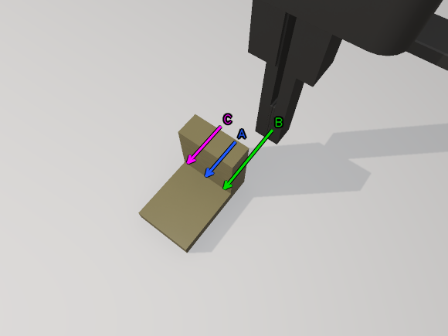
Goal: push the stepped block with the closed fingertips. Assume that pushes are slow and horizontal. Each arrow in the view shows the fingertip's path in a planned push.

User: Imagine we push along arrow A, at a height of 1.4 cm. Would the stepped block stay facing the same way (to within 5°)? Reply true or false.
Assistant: true
